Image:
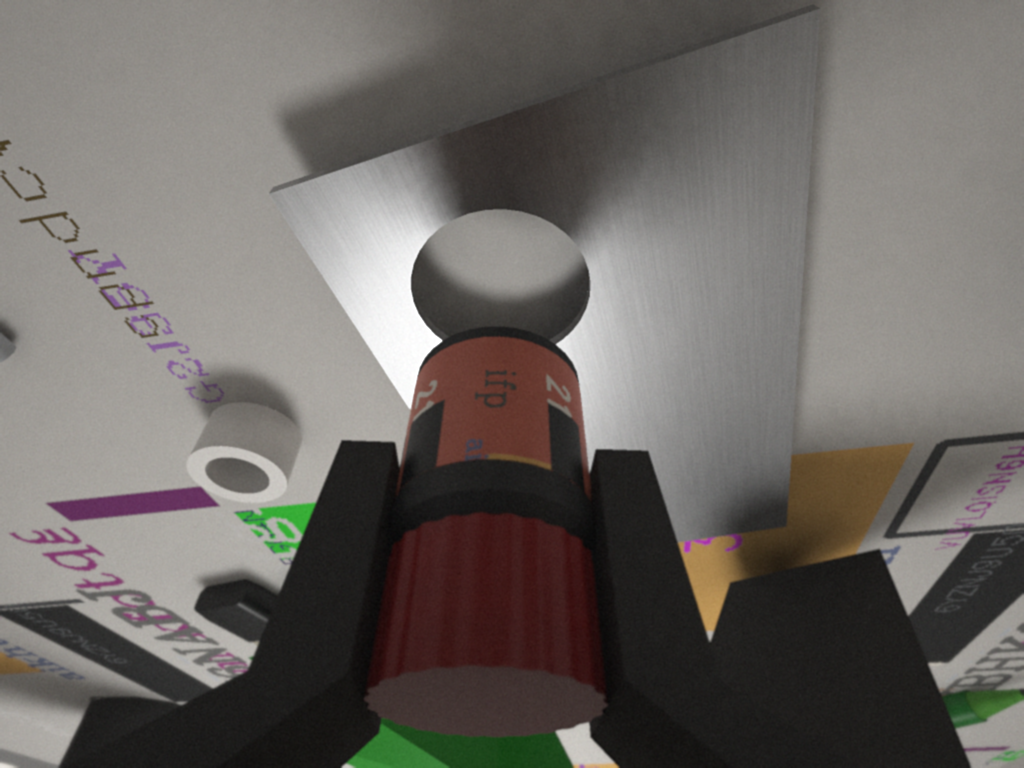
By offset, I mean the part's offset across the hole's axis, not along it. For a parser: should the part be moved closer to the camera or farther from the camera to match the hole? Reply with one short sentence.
It should be moved closer to the camera.
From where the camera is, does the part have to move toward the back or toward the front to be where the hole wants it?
front
